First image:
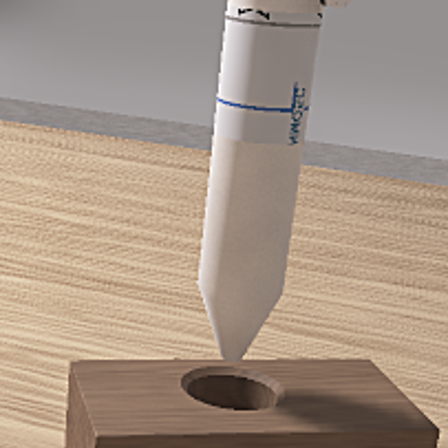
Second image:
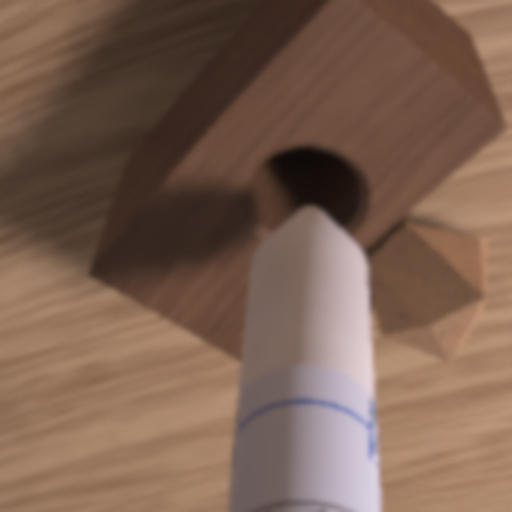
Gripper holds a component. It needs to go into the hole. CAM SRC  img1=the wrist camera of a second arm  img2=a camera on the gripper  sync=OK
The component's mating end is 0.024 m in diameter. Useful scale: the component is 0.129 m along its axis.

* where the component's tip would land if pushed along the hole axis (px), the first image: (227, 386)
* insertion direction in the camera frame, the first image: [-0.07, 0.92, 0.38]
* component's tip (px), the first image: (231, 357)
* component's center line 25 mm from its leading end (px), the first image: (241, 275)
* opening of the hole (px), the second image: (304, 199)
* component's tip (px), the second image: (310, 217)
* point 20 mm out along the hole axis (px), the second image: (303, 245)
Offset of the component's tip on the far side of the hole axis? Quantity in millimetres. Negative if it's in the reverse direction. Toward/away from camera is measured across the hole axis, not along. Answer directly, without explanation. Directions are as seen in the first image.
0
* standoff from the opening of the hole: 9 mm
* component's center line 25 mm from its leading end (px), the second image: (308, 281)
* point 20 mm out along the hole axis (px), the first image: (240, 323)
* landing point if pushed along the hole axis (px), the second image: (310, 197)
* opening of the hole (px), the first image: (232, 387)
